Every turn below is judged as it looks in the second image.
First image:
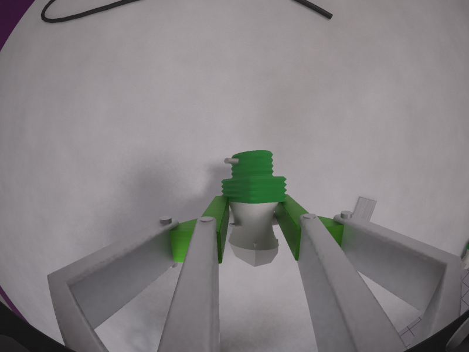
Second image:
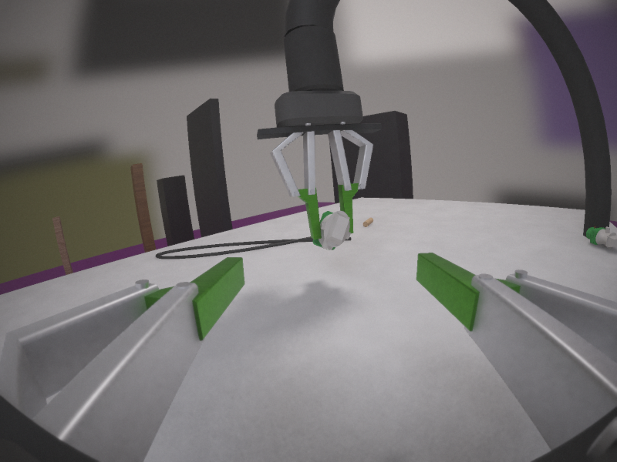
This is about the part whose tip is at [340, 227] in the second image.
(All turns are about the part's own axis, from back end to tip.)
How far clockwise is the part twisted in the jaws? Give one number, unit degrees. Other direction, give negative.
29.5

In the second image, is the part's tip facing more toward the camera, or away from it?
Toward
